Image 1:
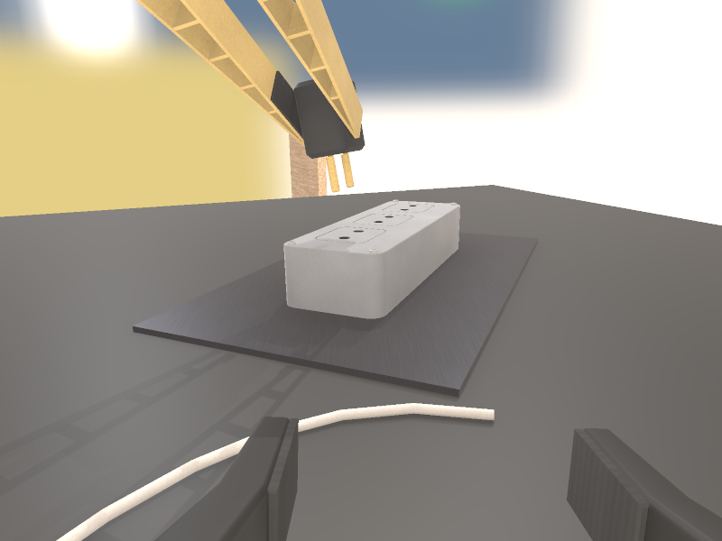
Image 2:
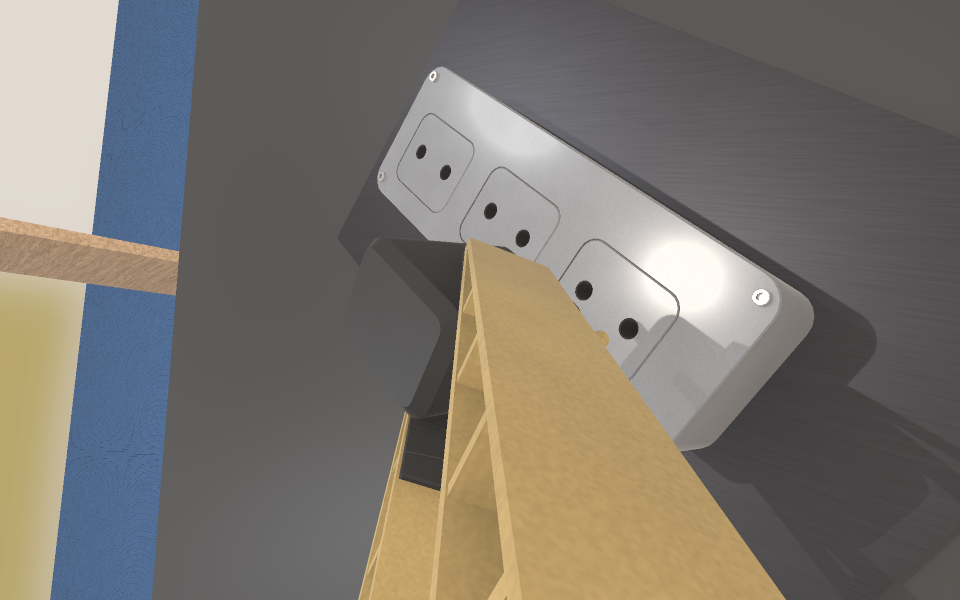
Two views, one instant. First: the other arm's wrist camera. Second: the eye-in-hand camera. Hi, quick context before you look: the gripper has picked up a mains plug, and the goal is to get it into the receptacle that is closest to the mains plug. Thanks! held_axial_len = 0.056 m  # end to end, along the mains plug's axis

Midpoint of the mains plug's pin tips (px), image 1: [343, 189]
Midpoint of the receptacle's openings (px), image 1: [351, 234]
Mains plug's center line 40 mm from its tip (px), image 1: [329, 113]
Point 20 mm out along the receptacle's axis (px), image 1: [351, 199]
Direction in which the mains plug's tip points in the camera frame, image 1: [0.17, 0.96, 0.22]
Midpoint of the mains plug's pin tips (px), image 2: [575, 316]
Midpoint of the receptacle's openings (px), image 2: [605, 309]
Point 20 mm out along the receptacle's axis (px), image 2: [567, 299]
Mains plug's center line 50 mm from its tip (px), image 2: [413, 323]
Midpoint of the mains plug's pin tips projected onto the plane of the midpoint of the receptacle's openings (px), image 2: [625, 327]
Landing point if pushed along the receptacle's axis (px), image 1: [344, 237]

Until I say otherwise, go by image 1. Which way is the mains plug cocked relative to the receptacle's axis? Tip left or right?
Right

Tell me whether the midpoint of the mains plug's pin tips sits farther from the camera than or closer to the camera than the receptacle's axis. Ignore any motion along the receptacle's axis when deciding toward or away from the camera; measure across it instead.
Closer

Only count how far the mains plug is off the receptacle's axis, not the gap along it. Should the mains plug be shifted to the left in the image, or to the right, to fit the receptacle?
It should be shifted to the right.

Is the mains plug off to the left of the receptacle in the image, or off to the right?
It's off to the left.

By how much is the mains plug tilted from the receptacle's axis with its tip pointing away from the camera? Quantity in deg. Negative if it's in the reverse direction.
-3

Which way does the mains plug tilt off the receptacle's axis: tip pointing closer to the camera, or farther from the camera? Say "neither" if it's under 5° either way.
neither

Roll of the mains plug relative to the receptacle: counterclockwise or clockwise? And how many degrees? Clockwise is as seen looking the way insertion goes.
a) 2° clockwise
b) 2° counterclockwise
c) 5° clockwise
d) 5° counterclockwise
b

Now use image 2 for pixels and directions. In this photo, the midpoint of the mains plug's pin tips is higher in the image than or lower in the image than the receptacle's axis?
Lower

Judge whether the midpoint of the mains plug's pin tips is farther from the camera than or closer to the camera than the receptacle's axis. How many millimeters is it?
Closer, 7.8 mm

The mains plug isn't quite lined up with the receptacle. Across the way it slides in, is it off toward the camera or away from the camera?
toward
